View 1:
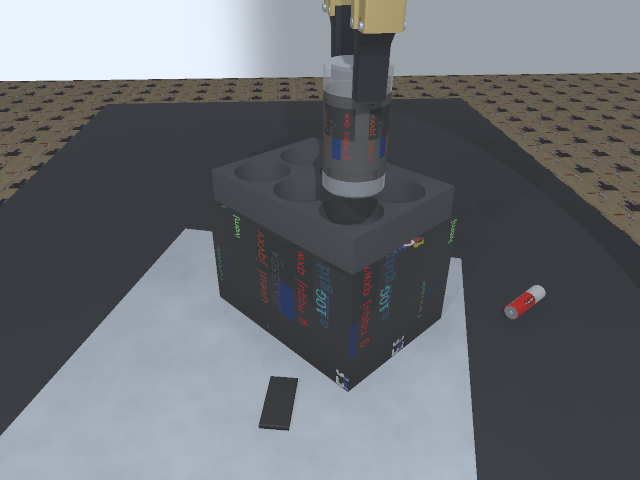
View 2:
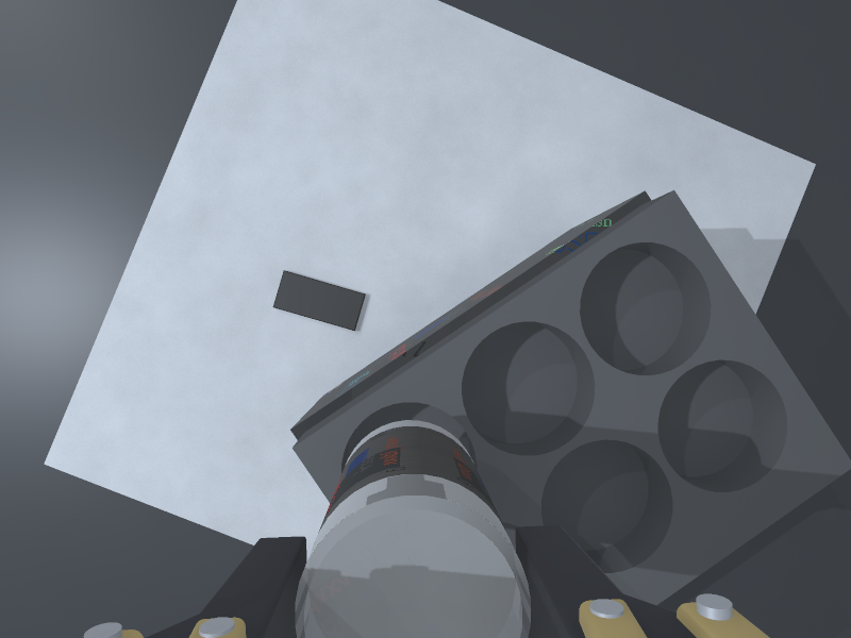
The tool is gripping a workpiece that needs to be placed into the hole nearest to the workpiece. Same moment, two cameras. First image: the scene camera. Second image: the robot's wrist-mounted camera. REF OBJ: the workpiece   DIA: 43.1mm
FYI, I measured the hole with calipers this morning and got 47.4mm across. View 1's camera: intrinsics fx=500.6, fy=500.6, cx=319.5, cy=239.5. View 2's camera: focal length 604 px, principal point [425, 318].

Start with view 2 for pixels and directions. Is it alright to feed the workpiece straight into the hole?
Yes. It's lined up and straight, so push it straight in.
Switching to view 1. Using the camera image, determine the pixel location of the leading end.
[353, 185]
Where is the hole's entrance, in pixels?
[351, 210]
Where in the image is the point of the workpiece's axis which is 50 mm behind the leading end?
[356, 115]
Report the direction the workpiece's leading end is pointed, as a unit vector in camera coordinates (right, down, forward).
[-0.01, 0.86, 0.52]
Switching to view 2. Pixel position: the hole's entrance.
[409, 469]
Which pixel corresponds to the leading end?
[409, 486]
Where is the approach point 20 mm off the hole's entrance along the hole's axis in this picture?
[410, 485]
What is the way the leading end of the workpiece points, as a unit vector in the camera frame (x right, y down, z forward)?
[-0.03, 0.00, 1.00]
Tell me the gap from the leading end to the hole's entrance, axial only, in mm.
19 mm
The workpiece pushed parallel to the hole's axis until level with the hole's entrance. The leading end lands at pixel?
[408, 471]
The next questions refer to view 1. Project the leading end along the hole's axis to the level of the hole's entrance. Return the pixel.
[352, 210]
